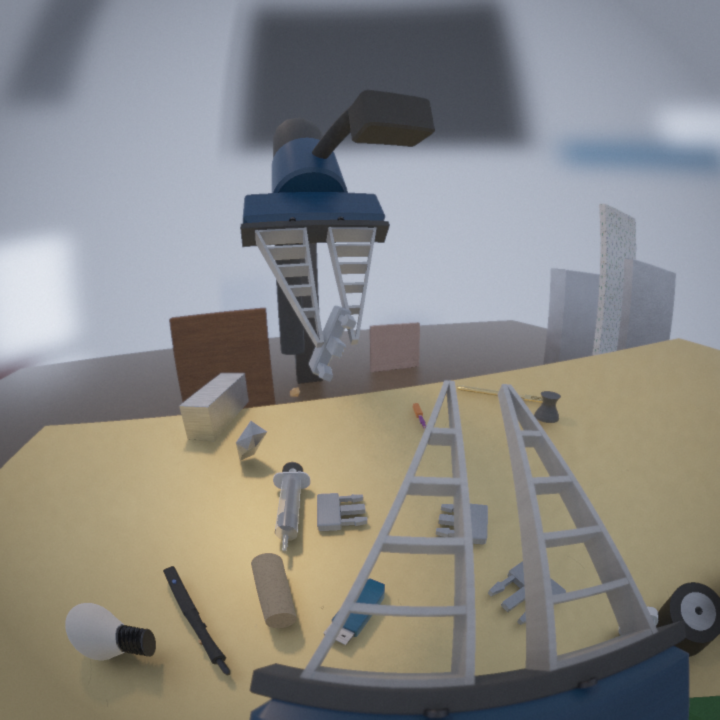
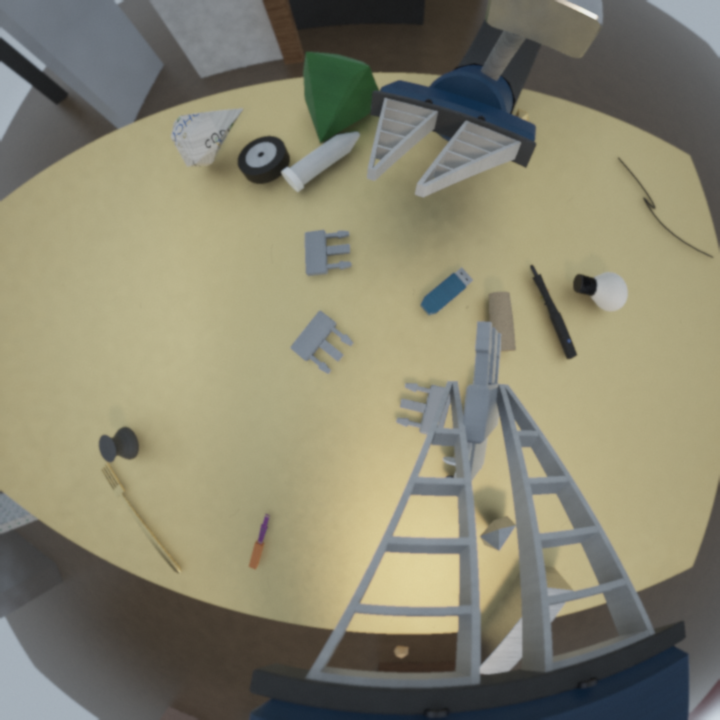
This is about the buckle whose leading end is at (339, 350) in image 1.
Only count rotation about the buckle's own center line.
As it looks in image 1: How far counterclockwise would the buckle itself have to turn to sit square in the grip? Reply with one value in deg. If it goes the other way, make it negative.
27
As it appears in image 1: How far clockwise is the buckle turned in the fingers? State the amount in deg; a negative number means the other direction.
27
